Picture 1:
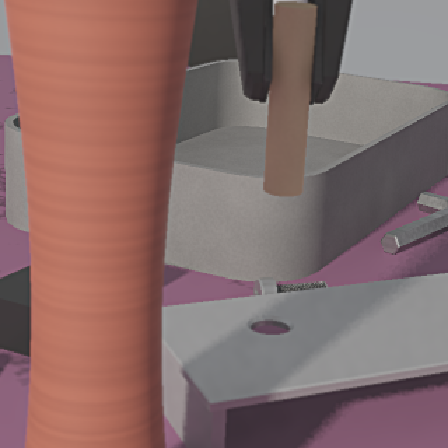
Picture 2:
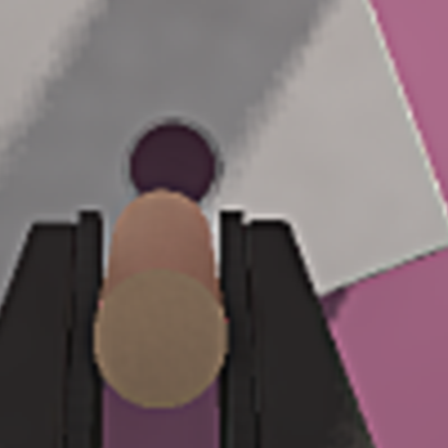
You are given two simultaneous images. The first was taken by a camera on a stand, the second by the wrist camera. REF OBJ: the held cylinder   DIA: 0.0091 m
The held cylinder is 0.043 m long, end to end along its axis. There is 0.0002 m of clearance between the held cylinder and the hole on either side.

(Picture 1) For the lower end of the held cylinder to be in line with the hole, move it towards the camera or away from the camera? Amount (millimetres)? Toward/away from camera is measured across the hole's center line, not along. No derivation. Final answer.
Towards, 1.8 mm
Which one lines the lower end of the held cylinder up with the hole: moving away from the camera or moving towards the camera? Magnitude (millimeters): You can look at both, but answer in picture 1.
Towards, 1.8 mm
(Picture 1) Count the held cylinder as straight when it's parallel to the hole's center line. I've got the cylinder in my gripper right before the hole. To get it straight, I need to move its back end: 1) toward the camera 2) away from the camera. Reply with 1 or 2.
2
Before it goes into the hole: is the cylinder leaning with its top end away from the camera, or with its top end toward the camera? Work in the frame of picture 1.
toward
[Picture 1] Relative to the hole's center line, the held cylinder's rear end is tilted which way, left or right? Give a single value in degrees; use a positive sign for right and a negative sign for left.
0
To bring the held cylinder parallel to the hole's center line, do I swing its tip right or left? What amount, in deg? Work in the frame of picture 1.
0°
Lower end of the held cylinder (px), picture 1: (283, 190)
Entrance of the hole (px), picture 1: (270, 325)
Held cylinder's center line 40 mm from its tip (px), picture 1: (295, 16)
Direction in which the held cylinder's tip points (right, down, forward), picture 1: [-0.09, 0.94, 0.32]
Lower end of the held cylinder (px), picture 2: (162, 243)
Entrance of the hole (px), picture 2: (172, 169)
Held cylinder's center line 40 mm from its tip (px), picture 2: (160, 330)
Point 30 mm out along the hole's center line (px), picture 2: (174, 217)
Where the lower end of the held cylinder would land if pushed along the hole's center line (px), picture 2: (162, 185)
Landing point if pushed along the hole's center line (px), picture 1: (274, 322)
